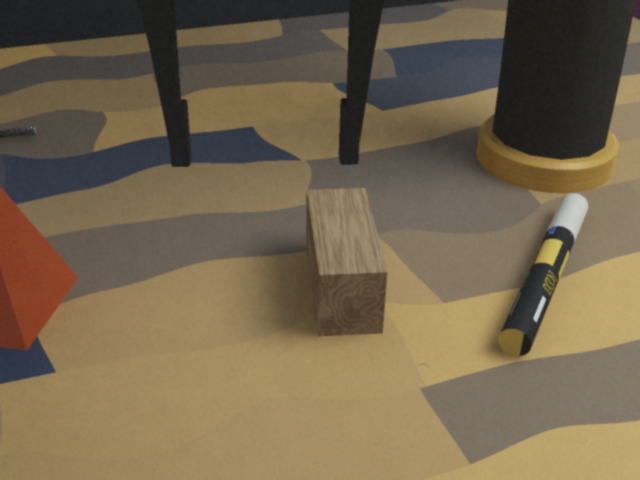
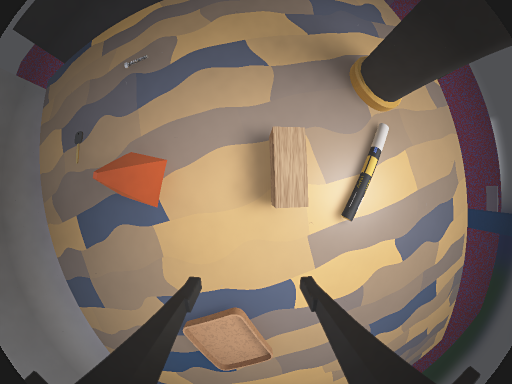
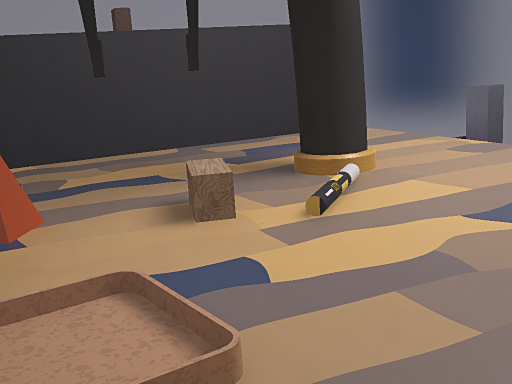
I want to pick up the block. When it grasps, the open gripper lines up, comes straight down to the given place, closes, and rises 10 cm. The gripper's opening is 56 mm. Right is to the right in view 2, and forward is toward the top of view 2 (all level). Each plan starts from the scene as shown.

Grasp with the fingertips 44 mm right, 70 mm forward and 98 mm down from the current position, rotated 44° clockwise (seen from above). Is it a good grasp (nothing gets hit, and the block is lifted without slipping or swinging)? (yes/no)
no

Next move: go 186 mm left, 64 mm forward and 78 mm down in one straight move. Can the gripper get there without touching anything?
No.

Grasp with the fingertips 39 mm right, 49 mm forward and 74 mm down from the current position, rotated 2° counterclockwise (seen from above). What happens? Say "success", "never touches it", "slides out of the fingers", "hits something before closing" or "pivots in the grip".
never touches it

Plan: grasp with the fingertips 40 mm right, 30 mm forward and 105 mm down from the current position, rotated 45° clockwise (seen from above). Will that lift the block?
No

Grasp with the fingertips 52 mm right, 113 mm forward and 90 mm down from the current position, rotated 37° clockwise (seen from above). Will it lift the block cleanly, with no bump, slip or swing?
No

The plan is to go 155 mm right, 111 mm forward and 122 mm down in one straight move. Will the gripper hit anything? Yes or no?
Yes
